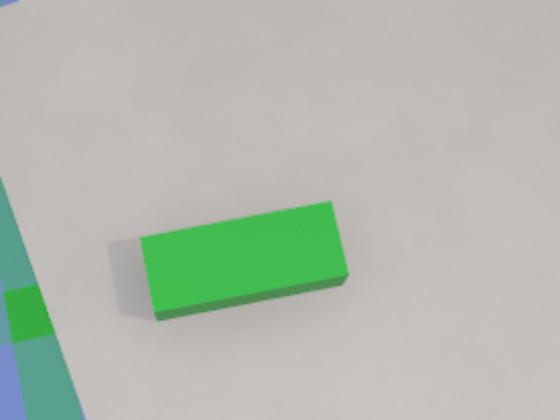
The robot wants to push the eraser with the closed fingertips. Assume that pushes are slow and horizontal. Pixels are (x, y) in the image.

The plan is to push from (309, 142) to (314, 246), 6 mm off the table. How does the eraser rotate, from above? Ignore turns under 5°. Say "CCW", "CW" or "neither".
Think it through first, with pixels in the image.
In the image, it goes mostly down.
The center of mass is at (243, 261).
The push's line passes right of the center of mass.
Pushing down, right of the center of mass, turns it clockwise.
Answer: CW
